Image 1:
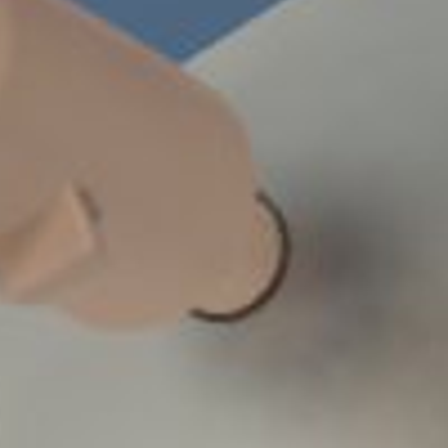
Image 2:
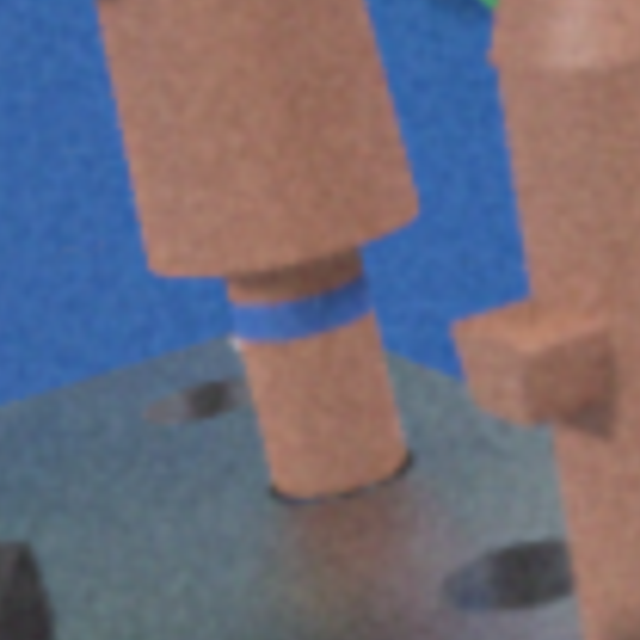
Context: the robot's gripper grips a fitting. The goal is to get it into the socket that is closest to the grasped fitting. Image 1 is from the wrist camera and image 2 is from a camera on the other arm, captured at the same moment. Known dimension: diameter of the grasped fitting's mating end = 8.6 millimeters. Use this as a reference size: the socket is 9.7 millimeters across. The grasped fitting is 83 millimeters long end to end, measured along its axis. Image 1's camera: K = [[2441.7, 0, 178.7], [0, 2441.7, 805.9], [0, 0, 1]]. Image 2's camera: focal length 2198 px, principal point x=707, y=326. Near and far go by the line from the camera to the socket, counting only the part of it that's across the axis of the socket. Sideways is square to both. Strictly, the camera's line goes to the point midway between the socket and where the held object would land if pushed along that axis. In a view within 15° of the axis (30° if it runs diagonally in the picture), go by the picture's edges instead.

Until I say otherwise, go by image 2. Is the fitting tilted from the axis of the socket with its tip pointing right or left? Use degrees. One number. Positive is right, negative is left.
0
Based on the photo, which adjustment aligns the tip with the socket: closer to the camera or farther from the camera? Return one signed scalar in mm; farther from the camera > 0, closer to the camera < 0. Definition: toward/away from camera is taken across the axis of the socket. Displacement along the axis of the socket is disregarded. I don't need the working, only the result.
0
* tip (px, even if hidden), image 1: x=224, y=253
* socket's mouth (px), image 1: x=225, y=253
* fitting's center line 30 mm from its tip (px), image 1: x=34, y=141
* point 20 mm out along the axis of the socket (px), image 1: x=106, y=184
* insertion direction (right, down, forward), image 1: [0.39, 0.01, 0.92]
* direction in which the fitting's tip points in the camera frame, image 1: [0.39, 0.01, 0.92]
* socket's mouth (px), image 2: x=341, y=474
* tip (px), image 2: x=341, y=472
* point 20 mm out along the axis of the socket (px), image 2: x=271, y=175
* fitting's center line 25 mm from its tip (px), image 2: x=252, y=94
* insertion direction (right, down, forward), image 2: [0.17, 0.94, 0.28]
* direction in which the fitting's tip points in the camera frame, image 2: [0.17, 0.94, 0.28]
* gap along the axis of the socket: 0 mm
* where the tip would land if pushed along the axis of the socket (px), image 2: x=341, y=474
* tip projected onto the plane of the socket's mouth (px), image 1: x=225, y=253
